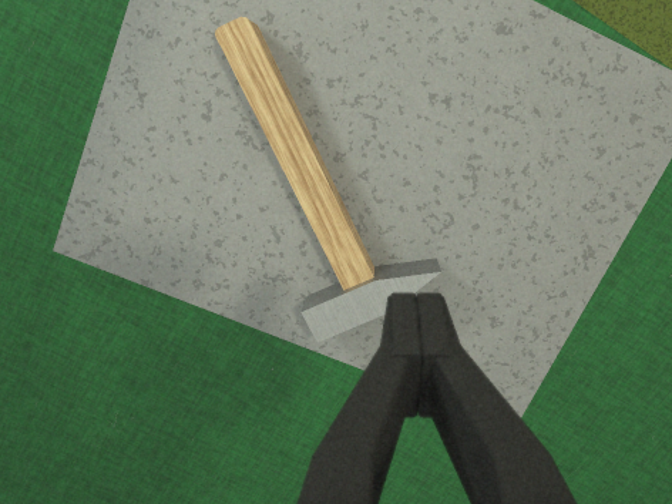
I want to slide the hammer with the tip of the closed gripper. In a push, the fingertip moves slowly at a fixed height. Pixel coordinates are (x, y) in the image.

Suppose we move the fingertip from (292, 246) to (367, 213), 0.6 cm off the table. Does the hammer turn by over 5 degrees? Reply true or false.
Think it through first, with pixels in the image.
In the image, it goes mostly right.
The center of mass is at (356, 282).
The push's line passes above the center of mass.
Pushing right, above the center of mass, turns it clockwise.
Answer: true
